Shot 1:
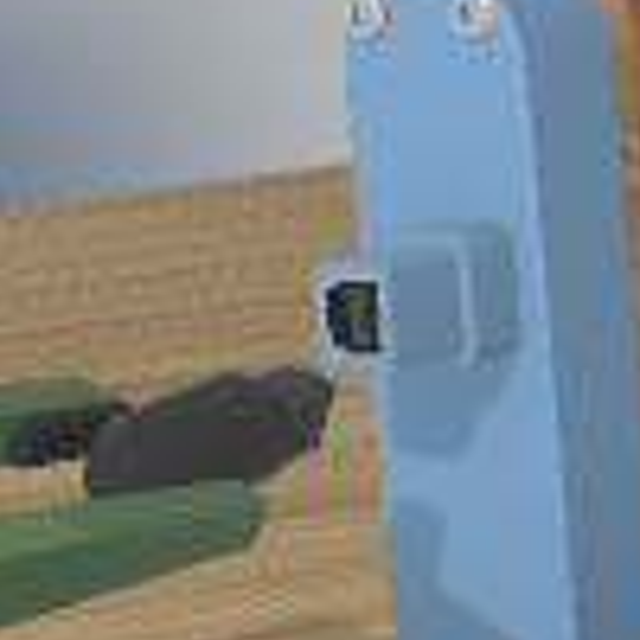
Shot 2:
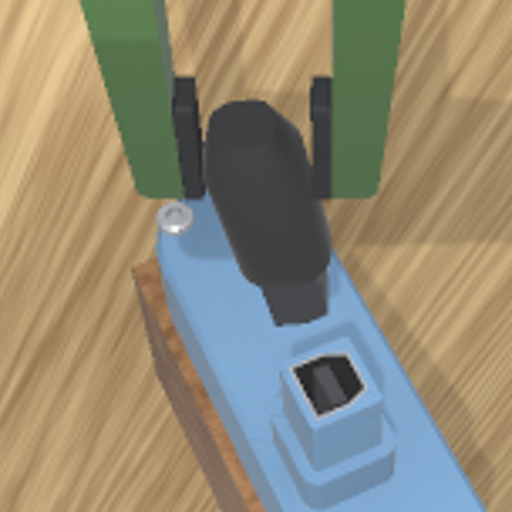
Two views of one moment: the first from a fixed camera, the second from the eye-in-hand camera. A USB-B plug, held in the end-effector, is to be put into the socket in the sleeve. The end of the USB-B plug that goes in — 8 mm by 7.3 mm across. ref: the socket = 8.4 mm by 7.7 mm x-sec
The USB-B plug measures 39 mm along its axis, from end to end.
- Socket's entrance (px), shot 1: [353, 317]
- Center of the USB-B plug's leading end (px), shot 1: [302, 401]
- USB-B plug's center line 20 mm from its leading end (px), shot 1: [209, 441]
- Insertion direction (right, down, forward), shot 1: [0.65, -0.01, 0.76]
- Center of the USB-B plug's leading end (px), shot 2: [302, 299]
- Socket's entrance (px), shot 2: [330, 381]
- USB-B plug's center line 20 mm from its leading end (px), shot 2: [273, 218]
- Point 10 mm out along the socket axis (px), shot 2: [328, 344]
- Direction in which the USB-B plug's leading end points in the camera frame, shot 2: [0.17, 0.54, 0.83]
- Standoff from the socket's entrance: 10.6 mm
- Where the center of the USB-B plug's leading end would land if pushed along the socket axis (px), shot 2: [305, 340]
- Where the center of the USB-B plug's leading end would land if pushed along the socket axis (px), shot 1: [360, 385]
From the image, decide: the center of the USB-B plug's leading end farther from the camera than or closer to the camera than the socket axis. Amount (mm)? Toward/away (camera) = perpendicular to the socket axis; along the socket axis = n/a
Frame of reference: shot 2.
7.0 mm farther
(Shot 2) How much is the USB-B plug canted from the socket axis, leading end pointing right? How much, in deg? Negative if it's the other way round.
8
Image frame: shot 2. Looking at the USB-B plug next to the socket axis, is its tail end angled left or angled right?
Left
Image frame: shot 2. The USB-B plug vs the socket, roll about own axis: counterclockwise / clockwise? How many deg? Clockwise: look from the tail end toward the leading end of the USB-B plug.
25 degrees clockwise
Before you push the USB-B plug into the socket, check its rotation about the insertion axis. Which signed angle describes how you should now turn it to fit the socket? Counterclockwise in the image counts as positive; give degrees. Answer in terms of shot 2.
+25°
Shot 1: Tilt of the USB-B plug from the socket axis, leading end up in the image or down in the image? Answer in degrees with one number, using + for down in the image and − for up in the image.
-4
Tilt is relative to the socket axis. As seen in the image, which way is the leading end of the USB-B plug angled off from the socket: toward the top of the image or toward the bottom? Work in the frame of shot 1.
top
